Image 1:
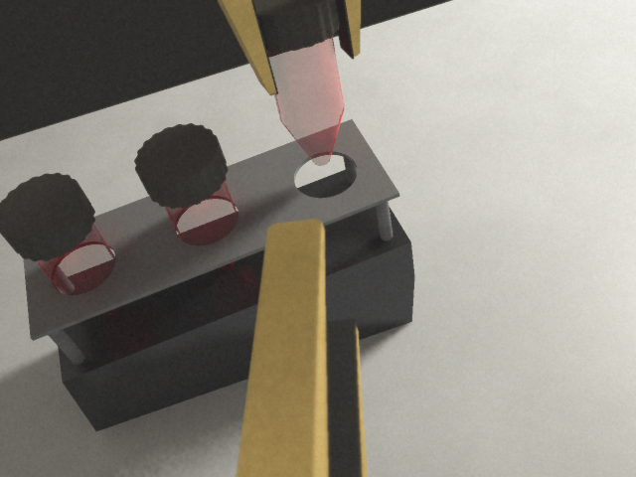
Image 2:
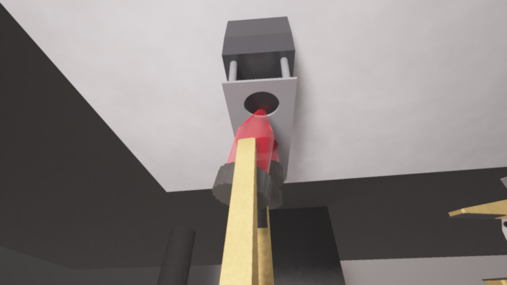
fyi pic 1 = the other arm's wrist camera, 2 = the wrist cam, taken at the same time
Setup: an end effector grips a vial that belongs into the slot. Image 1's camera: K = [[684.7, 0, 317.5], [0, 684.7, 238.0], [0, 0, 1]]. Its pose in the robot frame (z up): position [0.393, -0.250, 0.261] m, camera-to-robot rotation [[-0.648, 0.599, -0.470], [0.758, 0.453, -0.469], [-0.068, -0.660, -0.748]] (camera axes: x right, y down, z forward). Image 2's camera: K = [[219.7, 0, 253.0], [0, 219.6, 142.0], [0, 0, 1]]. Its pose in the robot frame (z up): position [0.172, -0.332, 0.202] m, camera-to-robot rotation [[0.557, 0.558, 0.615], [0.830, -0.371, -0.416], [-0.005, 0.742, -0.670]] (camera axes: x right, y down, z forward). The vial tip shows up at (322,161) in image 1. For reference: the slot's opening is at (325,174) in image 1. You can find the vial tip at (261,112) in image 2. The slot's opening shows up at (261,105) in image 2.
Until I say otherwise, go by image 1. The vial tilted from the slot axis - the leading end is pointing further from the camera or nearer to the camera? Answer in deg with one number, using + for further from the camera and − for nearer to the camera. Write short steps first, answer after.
Leading end at (322,161)
50 mm back along its center line: (296,34)
If it were straight, that would be at (296,49)
The difference has a component of 17.8 px further from the camera
At about 1.78 px/mm, that's 17.8 / 1.78 = 10.0 mm
Its tail end leans asin(10.0 / 50) = 12° that way, so its leading end points nearer to the camera
So: -12
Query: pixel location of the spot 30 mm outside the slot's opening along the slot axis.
(311,114)
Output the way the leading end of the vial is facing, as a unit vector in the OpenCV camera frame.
[0.17, 0.77, 0.62]
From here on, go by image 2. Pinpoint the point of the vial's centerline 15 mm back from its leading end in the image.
(257,128)
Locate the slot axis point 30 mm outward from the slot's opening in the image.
(262,140)
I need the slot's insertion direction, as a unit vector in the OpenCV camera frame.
[0.00, -0.81, 0.59]
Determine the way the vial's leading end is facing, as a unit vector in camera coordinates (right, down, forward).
[0.19, -0.77, 0.61]
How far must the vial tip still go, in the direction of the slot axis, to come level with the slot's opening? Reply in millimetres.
6.7 mm
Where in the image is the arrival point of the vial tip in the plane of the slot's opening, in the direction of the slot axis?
(261,105)
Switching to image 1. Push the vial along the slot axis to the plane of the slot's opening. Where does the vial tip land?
(324,173)
